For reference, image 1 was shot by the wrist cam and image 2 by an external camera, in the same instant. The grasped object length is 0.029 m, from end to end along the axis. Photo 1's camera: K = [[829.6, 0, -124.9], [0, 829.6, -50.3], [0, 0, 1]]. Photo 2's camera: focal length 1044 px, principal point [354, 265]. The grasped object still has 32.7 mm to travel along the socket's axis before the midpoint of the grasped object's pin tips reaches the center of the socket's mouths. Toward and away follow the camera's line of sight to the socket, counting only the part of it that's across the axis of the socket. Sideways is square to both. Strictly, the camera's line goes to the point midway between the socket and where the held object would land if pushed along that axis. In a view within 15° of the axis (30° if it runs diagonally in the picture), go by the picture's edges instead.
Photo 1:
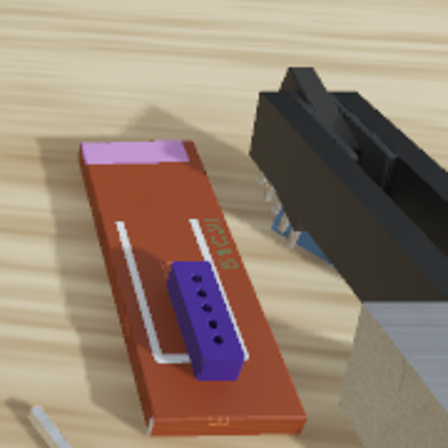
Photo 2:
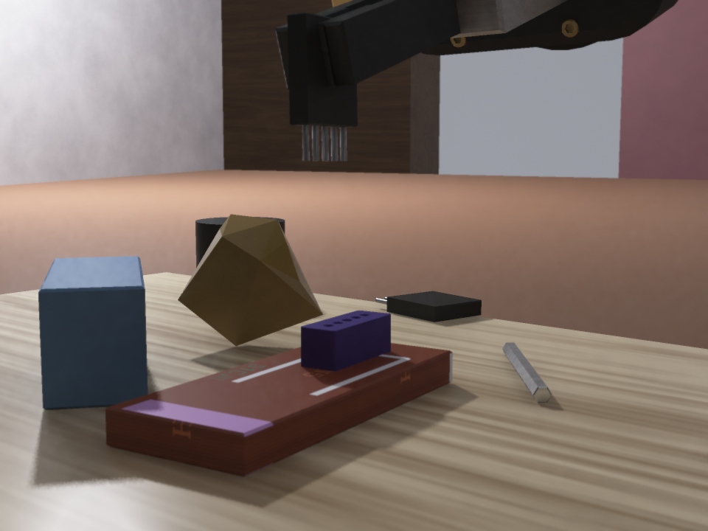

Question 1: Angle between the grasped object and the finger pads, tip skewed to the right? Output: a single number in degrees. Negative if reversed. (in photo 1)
0
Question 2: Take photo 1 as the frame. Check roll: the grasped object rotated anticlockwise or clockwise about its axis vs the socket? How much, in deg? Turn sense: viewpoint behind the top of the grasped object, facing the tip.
0°
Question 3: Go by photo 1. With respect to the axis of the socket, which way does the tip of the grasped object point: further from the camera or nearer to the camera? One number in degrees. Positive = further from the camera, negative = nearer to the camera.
0
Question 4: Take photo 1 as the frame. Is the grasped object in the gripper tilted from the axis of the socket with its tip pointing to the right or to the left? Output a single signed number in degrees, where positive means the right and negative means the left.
-3
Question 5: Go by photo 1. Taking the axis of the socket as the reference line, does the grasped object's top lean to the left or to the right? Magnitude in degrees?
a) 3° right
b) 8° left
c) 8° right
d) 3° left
a
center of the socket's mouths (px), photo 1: [206, 307]
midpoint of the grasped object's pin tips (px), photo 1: [274, 212]
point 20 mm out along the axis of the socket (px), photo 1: [225, 249]
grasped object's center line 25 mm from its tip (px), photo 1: [316, 122]
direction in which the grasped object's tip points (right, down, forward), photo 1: [0.00, 0.80, 0.60]
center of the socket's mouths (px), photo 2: [347, 320]
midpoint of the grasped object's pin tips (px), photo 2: [325, 161]
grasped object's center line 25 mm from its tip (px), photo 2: [322, 38]
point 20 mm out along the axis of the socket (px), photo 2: [347, 223]
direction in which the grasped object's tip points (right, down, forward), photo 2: [0.02, 1.00, 0.08]
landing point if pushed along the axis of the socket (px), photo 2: [326, 316]
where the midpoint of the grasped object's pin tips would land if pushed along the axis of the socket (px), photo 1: [238, 312]
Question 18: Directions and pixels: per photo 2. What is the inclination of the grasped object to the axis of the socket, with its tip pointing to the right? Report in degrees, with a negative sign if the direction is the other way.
+1
